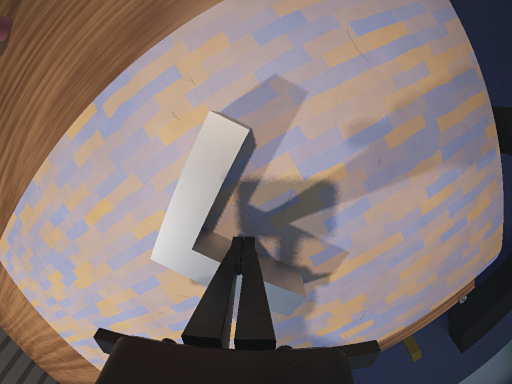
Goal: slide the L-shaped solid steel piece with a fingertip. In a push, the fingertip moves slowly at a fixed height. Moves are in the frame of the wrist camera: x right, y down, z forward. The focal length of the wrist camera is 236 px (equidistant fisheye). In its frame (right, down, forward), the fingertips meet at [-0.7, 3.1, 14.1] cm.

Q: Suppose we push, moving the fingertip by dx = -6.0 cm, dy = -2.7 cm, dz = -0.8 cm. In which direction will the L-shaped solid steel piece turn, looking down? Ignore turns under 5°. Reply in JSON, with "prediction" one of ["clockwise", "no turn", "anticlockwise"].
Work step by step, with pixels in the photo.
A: The push goes from [243, 242] to [145, 197].
In the photo, it goes mostly left.
The center of mass is at [220, 233].
The push's line passes through the center of mass.
Pushing left, through the center of mass, slides it with almost no turn.
Answer: {"prediction": "no turn"}

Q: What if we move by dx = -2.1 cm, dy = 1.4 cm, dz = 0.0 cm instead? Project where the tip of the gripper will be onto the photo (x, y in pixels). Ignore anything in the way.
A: [211, 263]

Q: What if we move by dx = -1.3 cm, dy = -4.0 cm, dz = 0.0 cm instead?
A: [222, 175]

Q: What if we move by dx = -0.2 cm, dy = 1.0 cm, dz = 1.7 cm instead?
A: [242, 250]

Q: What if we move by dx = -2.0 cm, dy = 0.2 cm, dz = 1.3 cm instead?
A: [215, 240]
